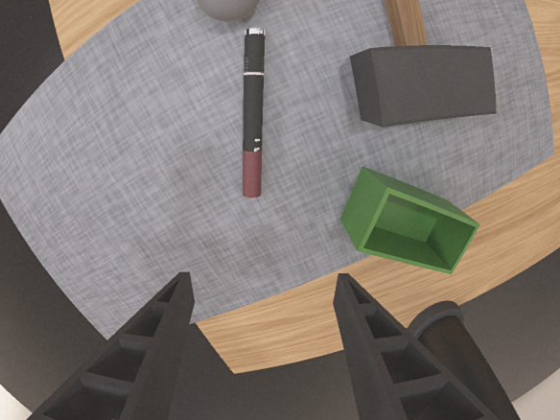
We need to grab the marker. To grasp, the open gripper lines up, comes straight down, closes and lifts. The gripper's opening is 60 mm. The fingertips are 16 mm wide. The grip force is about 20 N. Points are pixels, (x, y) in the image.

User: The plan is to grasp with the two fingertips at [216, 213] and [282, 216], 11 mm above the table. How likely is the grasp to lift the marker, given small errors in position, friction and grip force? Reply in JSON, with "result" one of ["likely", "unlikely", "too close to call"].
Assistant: {"result": "unlikely"}
